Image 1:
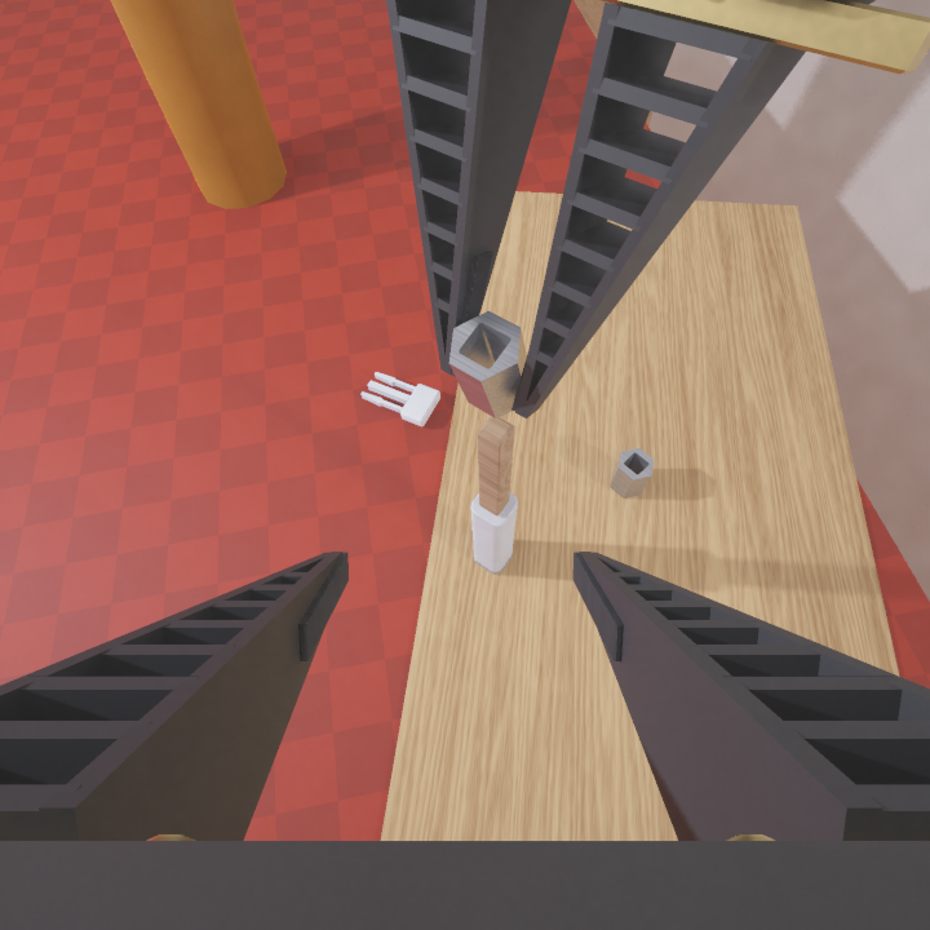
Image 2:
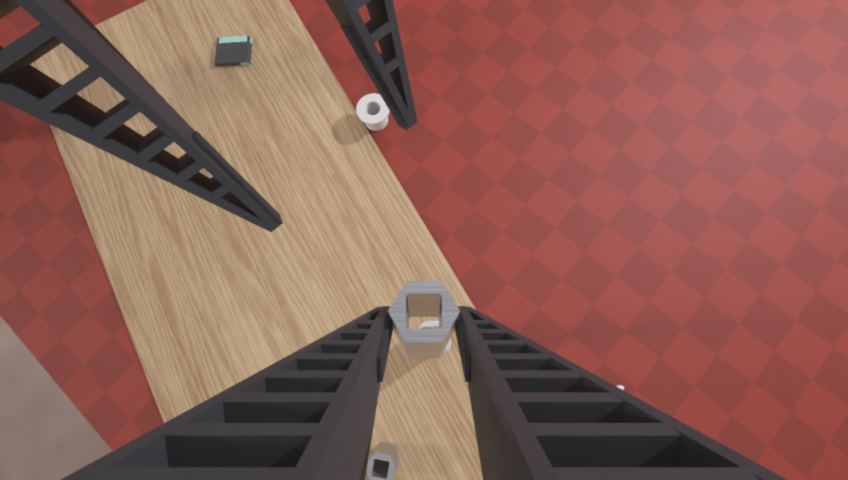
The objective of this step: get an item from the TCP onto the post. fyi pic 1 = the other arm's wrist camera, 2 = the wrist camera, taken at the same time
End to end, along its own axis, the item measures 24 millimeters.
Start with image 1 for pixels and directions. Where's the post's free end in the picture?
[496, 428]
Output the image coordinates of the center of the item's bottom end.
[499, 387]
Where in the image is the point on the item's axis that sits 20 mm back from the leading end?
[487, 353]
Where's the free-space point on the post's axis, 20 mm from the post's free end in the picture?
[497, 393]
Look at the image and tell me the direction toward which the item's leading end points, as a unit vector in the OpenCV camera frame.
[0.21, 0.32, 0.92]
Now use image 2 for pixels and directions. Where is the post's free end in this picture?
[433, 338]
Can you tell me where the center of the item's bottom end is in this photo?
[423, 331]
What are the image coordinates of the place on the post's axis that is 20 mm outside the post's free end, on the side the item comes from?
[432, 339]
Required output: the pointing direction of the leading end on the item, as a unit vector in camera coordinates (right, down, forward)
[0.00, 0.45, 0.89]
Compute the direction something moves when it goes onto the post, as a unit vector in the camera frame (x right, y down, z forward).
[0.04, 0.23, 0.97]
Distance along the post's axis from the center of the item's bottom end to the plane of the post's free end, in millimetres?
28.1 mm
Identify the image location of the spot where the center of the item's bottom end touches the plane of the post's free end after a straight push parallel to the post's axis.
[426, 331]
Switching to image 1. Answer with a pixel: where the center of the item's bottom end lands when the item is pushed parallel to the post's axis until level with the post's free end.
[497, 437]
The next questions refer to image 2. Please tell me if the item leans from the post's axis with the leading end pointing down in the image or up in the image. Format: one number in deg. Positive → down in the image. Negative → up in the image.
13
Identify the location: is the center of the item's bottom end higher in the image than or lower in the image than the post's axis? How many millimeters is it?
Higher, 2.7 mm
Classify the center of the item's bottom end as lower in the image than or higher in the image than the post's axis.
Higher
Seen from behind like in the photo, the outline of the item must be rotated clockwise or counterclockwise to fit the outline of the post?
counterclockwise
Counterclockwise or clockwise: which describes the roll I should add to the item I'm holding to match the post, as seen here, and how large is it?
Counterclockwise, 2°.
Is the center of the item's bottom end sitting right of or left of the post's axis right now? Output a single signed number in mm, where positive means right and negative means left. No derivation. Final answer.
-2.6
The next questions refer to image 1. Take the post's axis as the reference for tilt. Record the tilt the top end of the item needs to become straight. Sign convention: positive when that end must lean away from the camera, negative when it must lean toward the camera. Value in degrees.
10°
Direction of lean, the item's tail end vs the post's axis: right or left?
Left
